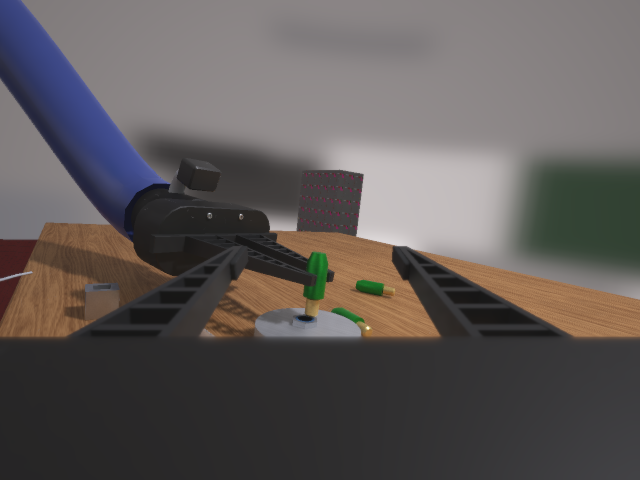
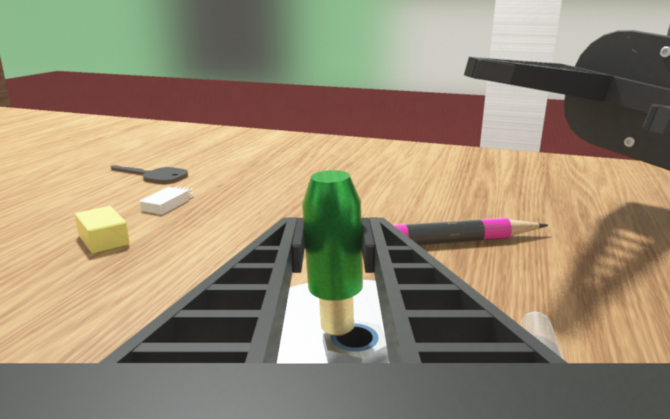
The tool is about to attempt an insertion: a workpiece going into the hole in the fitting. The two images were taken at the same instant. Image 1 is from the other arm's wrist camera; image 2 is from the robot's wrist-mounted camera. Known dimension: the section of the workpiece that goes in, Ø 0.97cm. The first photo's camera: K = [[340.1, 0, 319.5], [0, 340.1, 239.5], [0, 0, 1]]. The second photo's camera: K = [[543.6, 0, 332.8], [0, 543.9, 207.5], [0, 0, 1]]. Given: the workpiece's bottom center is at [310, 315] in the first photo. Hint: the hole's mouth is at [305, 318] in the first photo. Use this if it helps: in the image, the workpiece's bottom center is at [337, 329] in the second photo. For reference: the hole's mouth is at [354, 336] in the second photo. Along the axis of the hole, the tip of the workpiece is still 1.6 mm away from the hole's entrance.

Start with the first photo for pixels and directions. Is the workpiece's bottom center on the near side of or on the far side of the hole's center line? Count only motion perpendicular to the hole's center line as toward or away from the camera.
Far side
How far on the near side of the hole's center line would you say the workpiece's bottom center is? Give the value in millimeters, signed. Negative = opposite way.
-3.0
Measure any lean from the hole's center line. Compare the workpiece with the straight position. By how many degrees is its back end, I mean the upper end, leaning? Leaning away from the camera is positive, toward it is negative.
+2.6°
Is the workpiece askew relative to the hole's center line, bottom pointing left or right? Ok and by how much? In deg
1.3° left
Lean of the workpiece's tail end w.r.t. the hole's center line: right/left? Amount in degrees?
1.3° right
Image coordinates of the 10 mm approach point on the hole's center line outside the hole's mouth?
[306, 305]
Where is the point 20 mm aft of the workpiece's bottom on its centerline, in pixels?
[314, 288]
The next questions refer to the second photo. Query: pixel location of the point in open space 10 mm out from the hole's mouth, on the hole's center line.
[355, 306]
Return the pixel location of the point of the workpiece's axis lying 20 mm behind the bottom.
[334, 266]
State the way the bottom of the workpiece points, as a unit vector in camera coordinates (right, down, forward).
[0.04, 0.93, 0.37]
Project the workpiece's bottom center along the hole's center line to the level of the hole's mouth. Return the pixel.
[337, 333]
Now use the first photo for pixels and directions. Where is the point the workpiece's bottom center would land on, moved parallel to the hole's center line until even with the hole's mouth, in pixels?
[310, 317]
